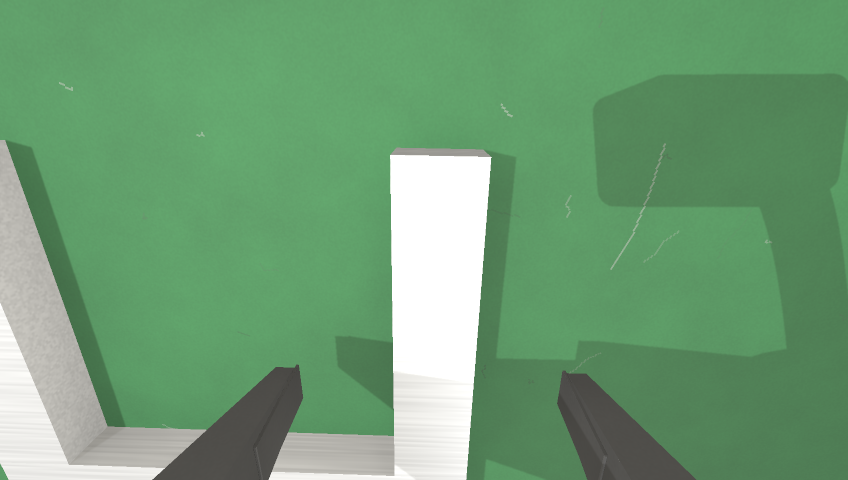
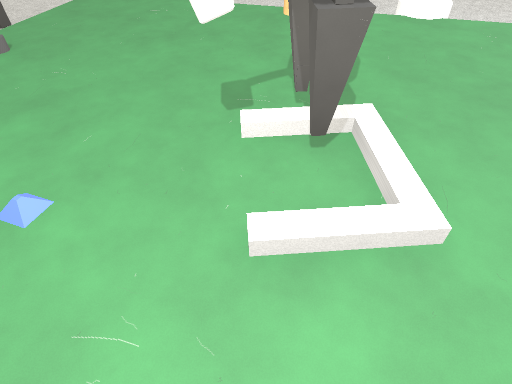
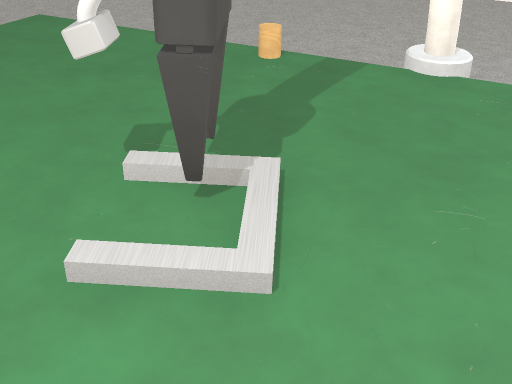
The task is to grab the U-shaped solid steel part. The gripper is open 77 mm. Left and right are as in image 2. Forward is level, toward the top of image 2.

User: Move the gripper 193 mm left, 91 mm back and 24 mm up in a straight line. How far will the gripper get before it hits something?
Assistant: All the way
